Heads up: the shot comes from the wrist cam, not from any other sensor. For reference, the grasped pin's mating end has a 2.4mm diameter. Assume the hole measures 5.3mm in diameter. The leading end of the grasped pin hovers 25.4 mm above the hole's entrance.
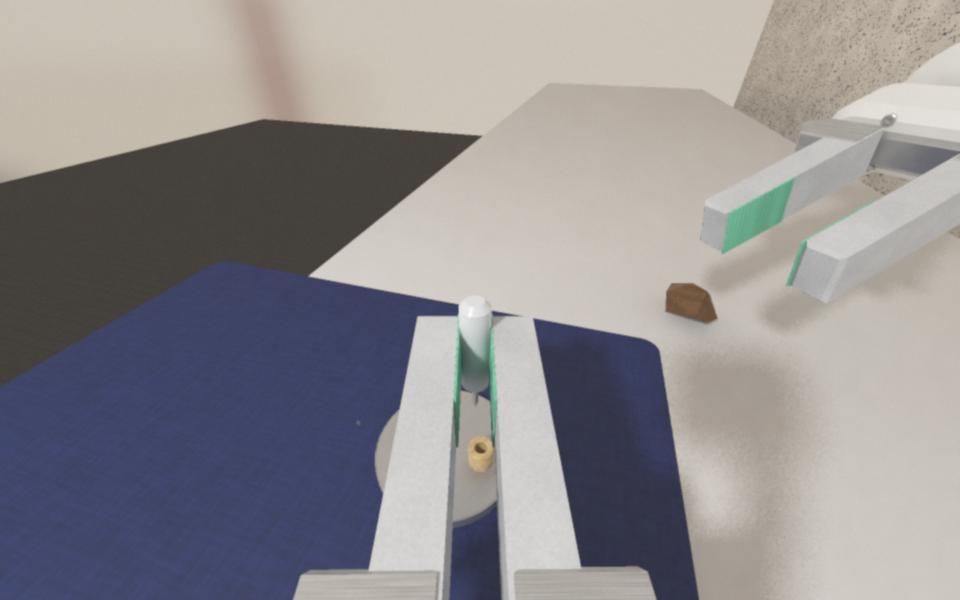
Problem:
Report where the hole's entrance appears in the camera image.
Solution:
(481, 447)

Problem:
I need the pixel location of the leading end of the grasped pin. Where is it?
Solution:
(475, 406)

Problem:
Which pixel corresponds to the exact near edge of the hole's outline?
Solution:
(481, 452)

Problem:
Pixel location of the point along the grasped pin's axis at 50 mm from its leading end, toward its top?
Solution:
(475, 303)

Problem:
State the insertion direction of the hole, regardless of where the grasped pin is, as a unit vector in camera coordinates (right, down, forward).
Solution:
[-0.01, 0.80, 0.60]

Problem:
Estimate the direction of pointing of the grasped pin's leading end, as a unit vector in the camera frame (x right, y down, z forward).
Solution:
[-0.01, 0.79, 0.61]

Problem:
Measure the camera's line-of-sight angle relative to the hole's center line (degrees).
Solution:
31 deg

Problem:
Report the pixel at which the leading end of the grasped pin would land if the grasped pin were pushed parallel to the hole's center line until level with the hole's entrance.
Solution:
(475, 444)

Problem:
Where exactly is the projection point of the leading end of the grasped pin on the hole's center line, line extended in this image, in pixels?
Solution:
(481, 409)

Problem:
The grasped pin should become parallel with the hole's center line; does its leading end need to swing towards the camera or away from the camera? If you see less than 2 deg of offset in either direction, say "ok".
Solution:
ok

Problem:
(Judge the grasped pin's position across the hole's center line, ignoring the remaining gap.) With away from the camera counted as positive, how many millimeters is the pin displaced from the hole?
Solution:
1.0 mm

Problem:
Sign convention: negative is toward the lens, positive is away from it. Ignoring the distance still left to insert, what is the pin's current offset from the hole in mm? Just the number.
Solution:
1.0

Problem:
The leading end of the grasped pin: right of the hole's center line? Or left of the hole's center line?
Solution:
left

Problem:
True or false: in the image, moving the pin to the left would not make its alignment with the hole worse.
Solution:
False
